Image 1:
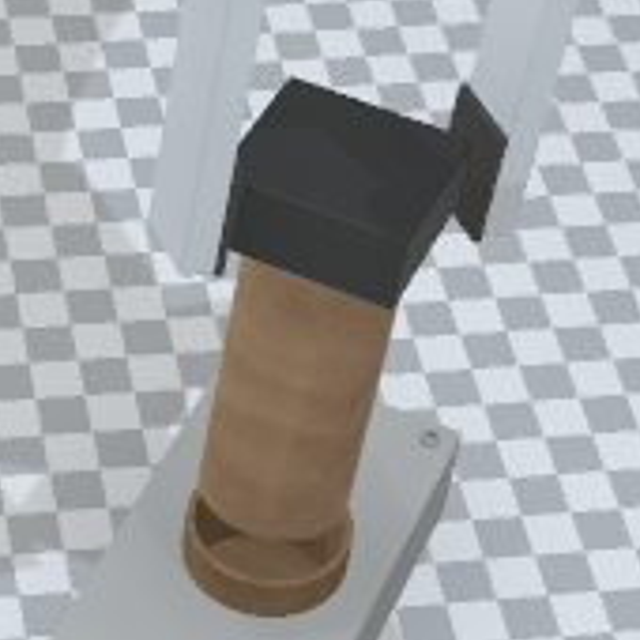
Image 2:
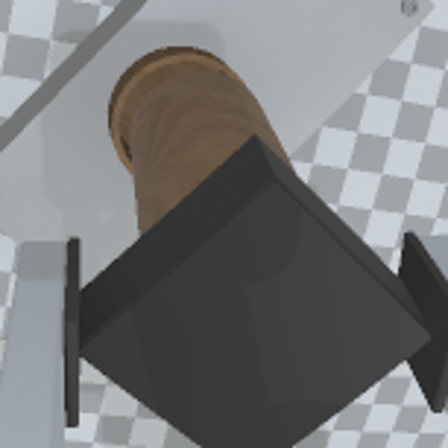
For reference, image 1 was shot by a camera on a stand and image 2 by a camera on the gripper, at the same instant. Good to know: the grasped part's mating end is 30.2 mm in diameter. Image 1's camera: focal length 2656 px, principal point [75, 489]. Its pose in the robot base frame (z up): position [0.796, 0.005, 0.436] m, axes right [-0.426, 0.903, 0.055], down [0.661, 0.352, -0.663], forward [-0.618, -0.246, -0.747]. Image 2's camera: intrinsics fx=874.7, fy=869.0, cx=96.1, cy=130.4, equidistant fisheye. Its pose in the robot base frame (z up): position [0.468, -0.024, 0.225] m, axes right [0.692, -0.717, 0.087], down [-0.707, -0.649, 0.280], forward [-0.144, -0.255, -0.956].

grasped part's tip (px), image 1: [271, 494]
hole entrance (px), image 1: [269, 521]
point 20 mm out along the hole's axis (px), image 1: [281, 454]
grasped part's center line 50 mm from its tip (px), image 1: [315, 298]
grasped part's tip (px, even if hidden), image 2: [197, 133]
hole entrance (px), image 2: [184, 125]
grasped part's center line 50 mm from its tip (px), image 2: [229, 237]
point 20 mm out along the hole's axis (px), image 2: [202, 151]
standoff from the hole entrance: 9.5 mm
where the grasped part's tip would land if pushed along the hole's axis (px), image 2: [189, 121]
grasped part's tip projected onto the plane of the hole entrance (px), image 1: [266, 526]
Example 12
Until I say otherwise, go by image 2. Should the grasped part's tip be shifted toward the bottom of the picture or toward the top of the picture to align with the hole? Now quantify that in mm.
down, 0.9 mm
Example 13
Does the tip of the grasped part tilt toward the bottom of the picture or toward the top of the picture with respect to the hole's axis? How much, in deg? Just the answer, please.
up, 4°
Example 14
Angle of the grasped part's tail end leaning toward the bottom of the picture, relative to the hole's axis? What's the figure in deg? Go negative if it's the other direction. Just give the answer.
+4
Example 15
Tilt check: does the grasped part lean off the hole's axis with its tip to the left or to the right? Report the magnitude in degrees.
right, 5°
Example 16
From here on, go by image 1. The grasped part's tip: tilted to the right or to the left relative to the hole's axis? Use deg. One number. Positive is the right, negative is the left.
-2
